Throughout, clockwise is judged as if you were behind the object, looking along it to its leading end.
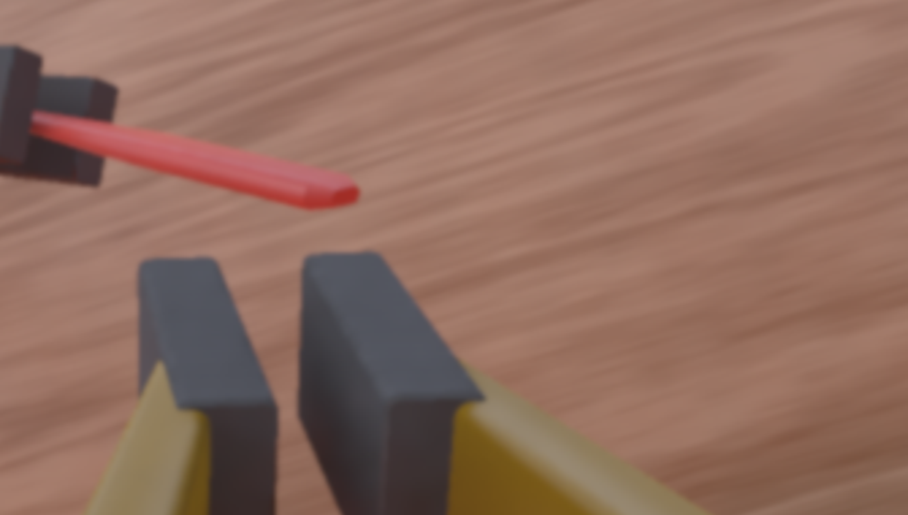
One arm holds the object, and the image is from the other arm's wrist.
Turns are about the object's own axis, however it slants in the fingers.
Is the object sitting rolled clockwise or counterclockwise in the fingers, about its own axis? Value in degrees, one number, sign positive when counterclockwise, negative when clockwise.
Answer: -19
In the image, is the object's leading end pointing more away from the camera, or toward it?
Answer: toward
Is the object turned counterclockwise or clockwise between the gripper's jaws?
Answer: clockwise
